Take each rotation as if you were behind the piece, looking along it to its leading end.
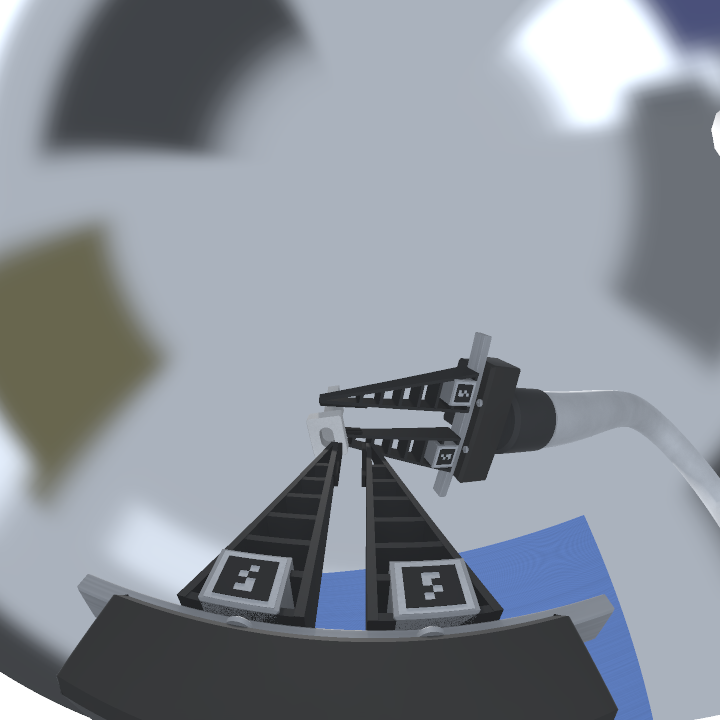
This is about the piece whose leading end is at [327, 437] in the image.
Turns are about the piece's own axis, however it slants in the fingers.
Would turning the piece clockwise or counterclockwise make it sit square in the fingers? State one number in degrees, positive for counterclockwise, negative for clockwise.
19.0
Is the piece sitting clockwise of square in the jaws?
Yes
